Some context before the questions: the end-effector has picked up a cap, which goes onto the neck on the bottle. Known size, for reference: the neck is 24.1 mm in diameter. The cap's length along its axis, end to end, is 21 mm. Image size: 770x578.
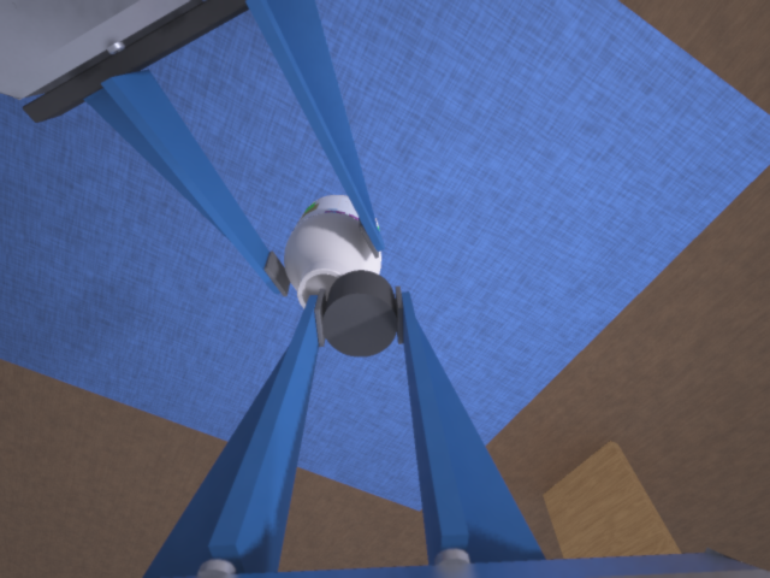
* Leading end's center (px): (361, 300)
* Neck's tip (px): (325, 294)
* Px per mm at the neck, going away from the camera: 2.0
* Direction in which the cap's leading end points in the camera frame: [-0.03, -0.45, 0.89]
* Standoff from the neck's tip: 1.9 mm
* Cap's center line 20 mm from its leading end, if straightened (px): (360, 324)
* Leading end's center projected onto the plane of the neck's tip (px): (361, 298)

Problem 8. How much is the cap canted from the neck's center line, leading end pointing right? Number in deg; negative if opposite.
0

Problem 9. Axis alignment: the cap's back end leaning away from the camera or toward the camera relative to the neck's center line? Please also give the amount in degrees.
0°

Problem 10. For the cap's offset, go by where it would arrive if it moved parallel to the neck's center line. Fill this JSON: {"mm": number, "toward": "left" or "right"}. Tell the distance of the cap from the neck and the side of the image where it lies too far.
{"mm": 15.8, "toward": "right"}

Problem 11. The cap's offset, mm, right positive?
15.8 mm
